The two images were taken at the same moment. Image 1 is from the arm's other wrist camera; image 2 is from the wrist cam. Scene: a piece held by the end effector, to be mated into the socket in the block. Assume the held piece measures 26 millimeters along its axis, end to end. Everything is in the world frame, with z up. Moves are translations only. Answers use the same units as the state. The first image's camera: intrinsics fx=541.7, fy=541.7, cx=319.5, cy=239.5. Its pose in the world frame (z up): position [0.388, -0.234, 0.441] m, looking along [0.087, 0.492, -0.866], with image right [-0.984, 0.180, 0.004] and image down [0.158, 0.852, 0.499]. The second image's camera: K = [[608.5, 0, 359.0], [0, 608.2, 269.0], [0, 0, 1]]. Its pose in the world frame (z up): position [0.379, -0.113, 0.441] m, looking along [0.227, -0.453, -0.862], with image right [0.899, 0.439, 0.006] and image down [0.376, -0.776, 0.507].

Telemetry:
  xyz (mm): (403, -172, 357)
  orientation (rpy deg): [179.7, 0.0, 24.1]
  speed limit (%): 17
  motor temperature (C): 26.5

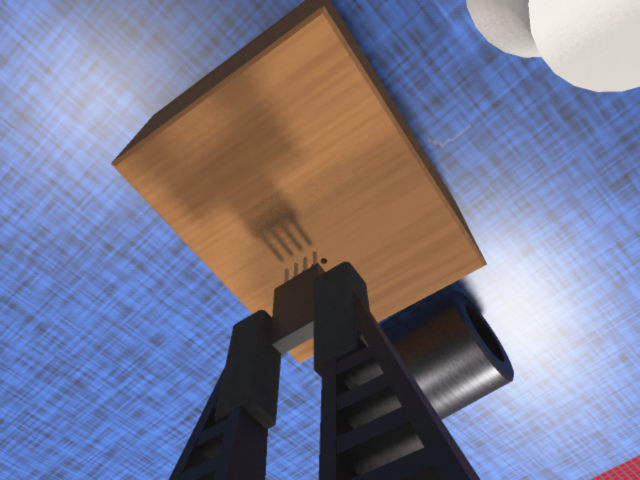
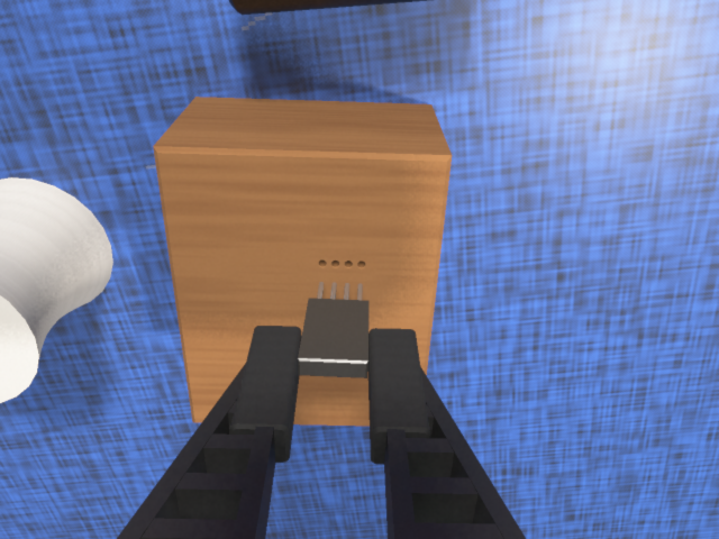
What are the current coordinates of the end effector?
(403, -172, 357)
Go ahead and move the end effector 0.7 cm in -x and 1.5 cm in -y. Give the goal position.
(396, -187, 357)
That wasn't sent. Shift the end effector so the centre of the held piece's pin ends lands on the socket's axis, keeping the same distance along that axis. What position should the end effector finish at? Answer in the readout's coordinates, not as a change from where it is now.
(402, -169, 357)
